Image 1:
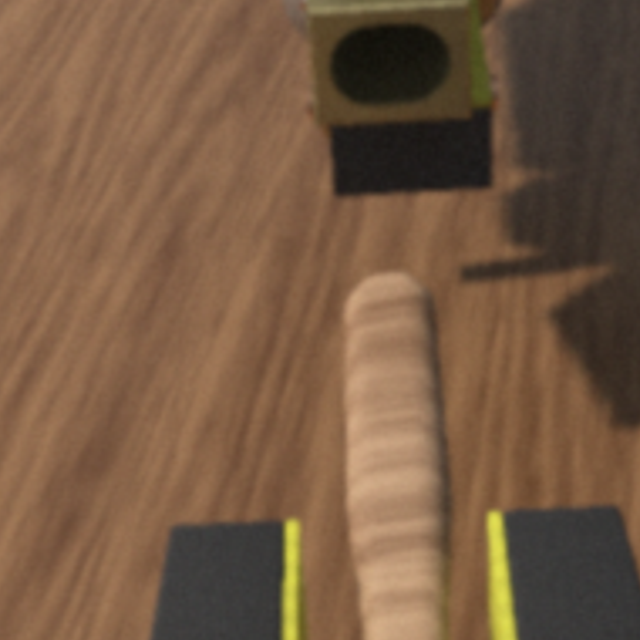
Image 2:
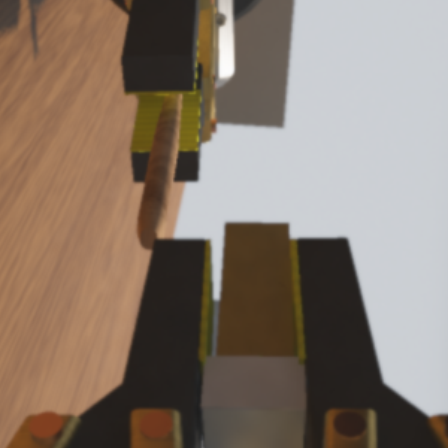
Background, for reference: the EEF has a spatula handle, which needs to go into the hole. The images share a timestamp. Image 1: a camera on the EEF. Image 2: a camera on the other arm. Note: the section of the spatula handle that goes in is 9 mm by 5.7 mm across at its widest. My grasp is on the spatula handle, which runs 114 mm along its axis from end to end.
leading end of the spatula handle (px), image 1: x=388, y=288
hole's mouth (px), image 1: x=390, y=65
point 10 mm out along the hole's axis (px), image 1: x=393, y=109
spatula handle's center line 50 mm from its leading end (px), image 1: x=405, y=603
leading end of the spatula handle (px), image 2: x=148, y=239
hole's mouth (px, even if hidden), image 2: x=257, y=252
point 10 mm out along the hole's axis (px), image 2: x=257, y=221
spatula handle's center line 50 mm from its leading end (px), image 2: x=171, y=112
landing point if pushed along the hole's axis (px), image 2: x=145, y=256
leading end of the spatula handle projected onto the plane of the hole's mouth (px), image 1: x=387, y=263
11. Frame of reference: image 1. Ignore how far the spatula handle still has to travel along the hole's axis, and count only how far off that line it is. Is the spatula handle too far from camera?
Yes
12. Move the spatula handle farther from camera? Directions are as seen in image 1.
No
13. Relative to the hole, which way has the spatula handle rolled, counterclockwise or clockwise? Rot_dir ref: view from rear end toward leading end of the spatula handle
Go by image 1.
counterclockwise
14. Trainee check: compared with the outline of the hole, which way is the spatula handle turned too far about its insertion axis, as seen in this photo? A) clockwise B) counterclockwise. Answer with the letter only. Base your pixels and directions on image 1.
B
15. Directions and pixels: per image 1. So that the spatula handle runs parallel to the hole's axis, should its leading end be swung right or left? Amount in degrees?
0 degrees
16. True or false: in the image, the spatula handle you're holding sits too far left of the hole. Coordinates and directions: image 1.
True
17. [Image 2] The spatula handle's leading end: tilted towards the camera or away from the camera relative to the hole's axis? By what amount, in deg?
0 degrees
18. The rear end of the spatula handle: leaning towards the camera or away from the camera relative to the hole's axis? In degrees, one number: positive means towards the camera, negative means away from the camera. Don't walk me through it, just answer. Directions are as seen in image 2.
0
